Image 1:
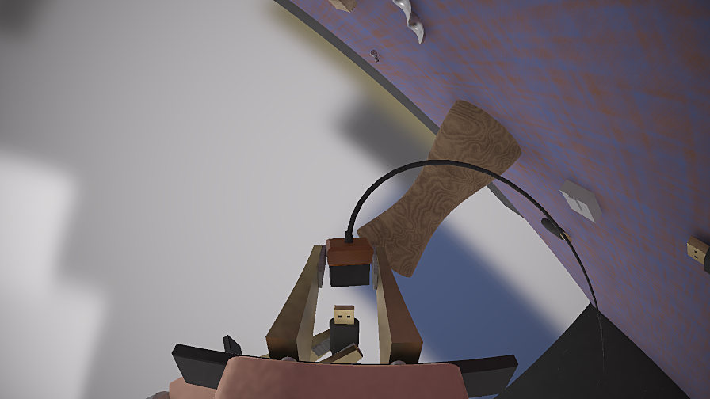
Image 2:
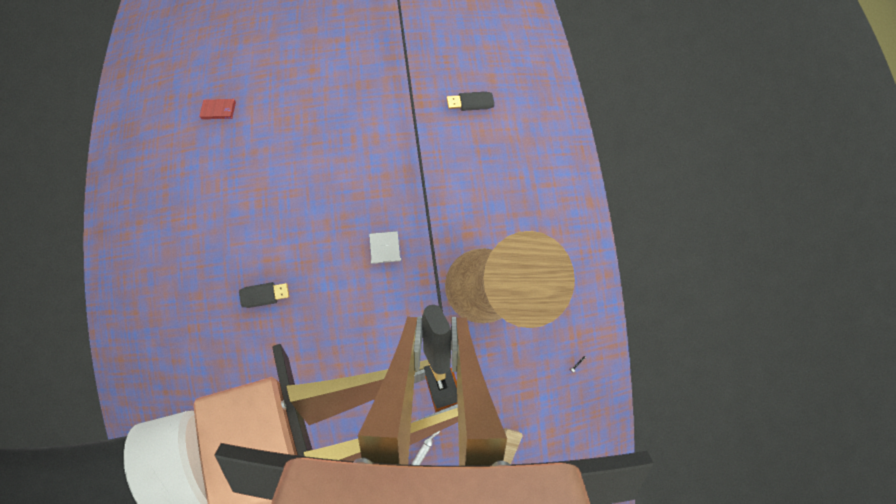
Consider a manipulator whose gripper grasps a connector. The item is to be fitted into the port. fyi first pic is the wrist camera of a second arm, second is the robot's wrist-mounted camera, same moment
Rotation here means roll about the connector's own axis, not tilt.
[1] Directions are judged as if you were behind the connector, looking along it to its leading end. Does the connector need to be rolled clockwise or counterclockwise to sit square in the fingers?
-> clockwise
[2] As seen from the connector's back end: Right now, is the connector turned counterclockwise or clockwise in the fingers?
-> counterclockwise
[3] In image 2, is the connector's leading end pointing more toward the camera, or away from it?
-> away
